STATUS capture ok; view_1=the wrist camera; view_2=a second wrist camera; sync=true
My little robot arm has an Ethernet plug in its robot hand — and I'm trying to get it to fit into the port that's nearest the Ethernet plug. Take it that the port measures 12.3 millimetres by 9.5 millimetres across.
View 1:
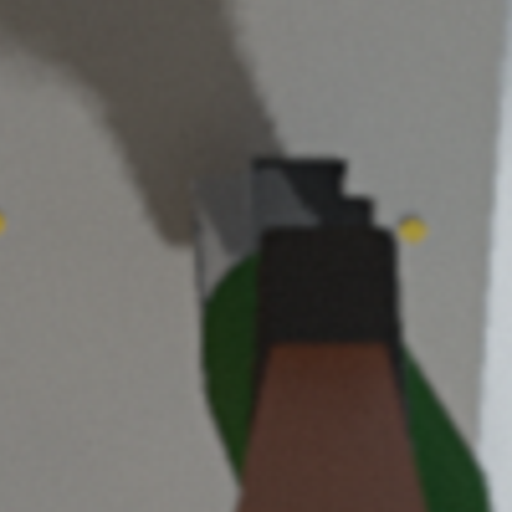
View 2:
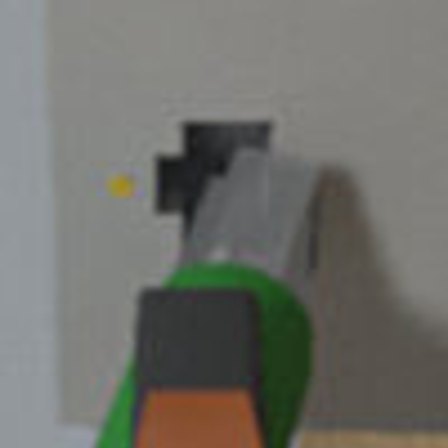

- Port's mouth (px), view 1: (296,226)
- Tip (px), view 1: (237,244)
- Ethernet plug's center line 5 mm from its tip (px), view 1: (252,274)
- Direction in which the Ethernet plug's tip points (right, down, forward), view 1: [-0.20, -0.31, 0.93]
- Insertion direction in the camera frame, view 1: [0.06, -0.46, 0.89]
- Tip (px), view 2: (279,207)
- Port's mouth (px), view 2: (225,186)
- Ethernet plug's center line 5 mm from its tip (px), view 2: (265,247)
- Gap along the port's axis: 2.8 mm
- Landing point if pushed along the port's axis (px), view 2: (278,189)
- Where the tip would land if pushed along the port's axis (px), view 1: (238,222)
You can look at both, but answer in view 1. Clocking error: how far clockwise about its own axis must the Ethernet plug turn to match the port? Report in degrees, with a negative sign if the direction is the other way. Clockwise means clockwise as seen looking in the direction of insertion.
+1.1
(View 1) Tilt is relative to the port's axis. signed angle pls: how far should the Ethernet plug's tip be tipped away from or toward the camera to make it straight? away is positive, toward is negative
-9.4°
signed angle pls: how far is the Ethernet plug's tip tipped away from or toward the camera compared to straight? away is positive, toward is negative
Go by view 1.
+9.4°
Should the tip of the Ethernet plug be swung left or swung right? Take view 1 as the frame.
It should be swung right.
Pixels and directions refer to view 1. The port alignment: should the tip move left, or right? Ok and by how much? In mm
Right, 4.3 mm
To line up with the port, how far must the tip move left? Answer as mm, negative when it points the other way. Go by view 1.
-4.3
